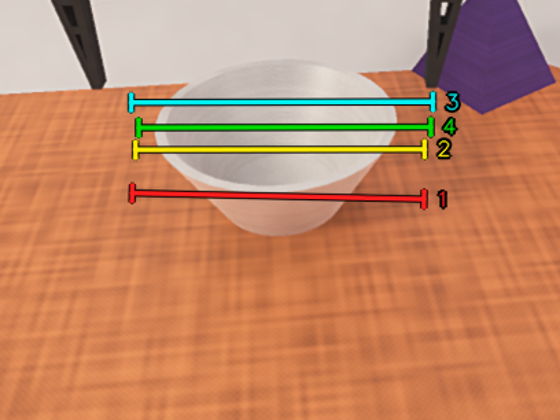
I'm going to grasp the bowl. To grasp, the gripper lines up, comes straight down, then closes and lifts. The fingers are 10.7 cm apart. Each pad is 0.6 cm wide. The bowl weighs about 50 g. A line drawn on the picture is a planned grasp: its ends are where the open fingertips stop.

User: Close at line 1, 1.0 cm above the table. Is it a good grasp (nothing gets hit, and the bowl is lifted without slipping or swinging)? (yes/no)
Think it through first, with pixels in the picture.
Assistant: Open fingertips: (132, 193) and (424, 199)
Way in: clear.
The fingers overlap it by 2.6 cm from their tips.
Width at the pads: 8.2 cm
Once gripped, the pads press on it about 10° from head-on.
Weight: about 50 g
Center of mass: (279, 160), 1.3 cm horizontally from the middle of where it's gripped
The pads can hold that.
Answer: yes
